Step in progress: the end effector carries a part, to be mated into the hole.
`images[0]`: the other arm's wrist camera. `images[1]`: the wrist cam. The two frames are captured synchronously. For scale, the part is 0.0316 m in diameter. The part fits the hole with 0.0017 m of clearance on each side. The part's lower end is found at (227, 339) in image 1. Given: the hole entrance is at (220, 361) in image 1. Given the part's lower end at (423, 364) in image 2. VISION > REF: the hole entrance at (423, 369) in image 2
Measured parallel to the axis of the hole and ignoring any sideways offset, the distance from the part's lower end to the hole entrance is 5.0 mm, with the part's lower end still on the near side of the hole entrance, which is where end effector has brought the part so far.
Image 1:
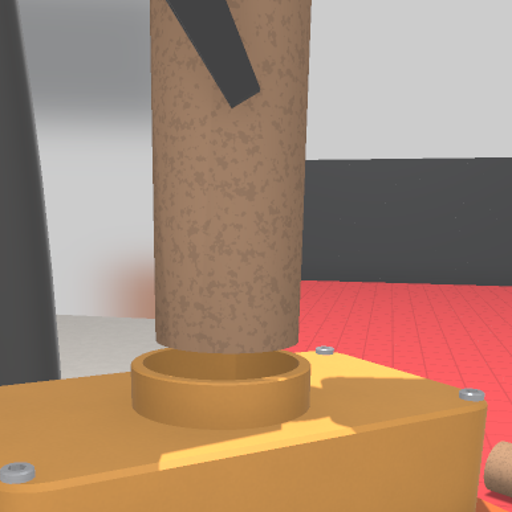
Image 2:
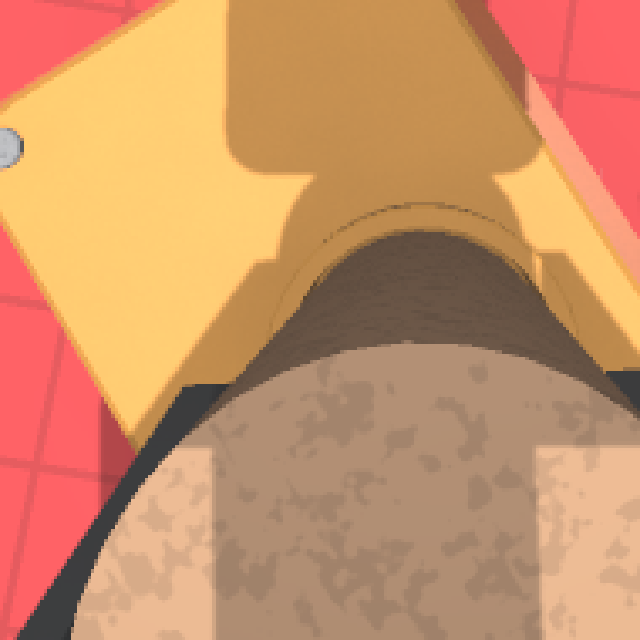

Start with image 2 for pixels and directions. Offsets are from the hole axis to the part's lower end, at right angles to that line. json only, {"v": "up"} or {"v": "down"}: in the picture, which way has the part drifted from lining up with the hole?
{"v": "up"}

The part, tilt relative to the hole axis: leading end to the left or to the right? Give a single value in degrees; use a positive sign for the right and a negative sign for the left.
0

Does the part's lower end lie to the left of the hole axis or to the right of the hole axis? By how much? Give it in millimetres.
left, 0.1 mm

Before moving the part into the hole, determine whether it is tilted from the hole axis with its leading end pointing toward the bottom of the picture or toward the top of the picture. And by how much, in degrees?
0°

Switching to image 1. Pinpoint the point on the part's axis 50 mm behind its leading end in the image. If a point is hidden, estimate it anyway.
(229, 95)

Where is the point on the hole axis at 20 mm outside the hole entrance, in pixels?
(221, 270)

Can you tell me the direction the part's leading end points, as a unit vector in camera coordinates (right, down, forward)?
[-0.01, 0.97, 0.26]

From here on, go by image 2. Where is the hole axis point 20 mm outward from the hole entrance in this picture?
(424, 397)

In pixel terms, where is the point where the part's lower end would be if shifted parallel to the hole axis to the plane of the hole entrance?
(422, 358)

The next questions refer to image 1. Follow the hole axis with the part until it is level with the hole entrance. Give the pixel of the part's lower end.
(226, 361)
